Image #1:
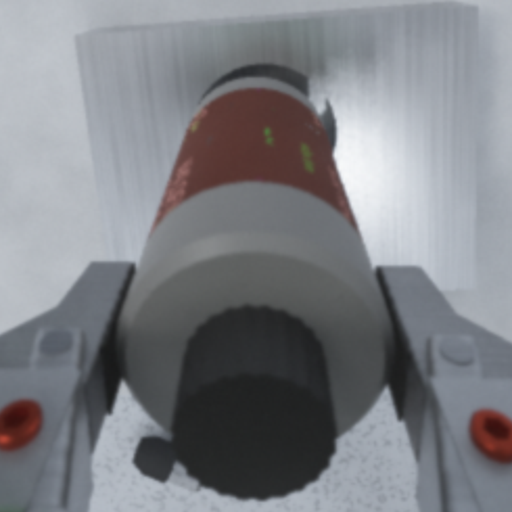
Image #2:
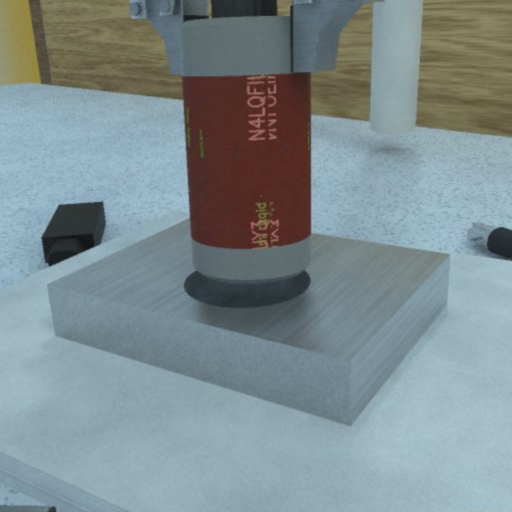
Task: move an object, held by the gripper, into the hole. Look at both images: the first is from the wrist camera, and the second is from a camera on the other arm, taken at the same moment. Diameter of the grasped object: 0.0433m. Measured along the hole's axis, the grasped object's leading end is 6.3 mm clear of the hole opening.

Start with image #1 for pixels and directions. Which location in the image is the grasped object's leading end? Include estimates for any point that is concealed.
(255, 141)

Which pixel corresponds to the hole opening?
(264, 134)

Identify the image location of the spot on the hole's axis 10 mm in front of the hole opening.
(263, 145)

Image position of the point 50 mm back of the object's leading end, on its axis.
(255, 232)

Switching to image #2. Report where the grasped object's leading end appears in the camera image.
(251, 266)

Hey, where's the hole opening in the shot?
(247, 281)

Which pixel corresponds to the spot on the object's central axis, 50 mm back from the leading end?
(247, 127)

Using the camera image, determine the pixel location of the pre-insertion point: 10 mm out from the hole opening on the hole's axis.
(245, 255)

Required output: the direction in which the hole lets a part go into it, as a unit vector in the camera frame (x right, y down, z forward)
[0.05, 0.93, 0.36]

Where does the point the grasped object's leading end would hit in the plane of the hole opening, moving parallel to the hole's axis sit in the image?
(252, 282)

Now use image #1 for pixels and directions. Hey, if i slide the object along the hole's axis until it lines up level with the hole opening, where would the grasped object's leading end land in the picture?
(256, 135)

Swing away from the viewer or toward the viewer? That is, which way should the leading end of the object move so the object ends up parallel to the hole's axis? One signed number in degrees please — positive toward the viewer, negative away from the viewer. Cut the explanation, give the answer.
-4

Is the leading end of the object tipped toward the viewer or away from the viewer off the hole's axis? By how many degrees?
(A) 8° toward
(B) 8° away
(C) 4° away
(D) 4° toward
D

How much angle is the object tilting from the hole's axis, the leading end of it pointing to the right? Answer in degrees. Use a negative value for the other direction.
-2

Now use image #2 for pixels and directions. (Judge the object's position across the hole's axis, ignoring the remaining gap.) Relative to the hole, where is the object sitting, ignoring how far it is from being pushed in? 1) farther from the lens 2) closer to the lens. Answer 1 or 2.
2

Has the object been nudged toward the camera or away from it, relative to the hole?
Toward it
